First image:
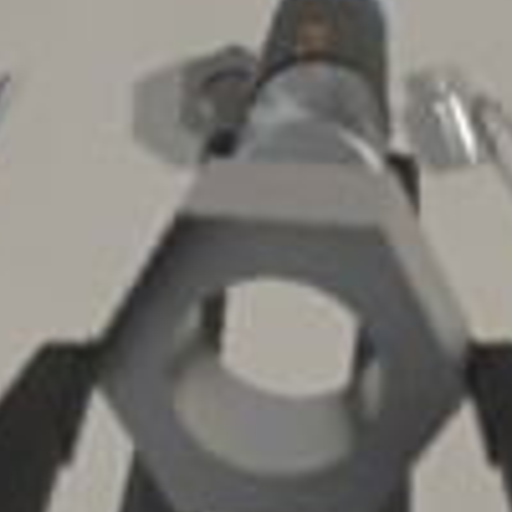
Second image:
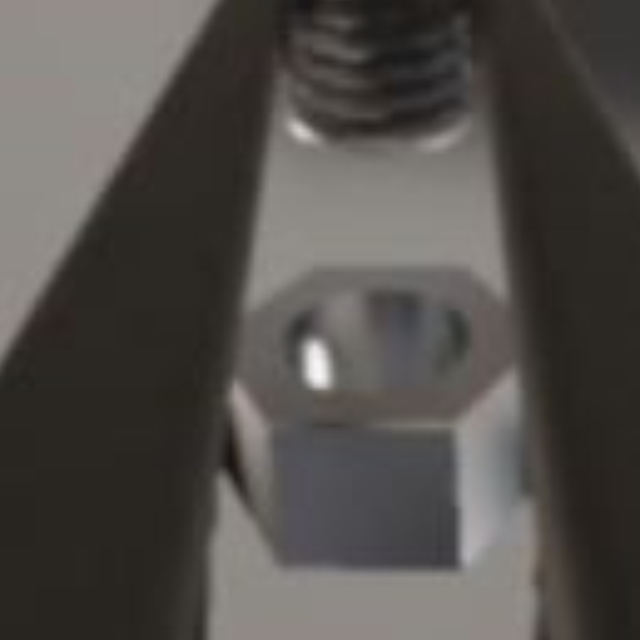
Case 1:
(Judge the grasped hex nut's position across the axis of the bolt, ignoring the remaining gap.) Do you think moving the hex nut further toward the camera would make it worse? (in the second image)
Yes

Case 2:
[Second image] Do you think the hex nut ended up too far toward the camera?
Yes

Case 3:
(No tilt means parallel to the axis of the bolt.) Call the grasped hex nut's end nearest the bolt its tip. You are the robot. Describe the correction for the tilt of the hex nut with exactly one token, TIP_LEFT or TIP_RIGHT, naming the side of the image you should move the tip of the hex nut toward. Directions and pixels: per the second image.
TIP_RIGHT

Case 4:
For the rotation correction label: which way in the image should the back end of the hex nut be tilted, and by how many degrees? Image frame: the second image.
Left, 4°

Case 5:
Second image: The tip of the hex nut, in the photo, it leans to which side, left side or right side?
left
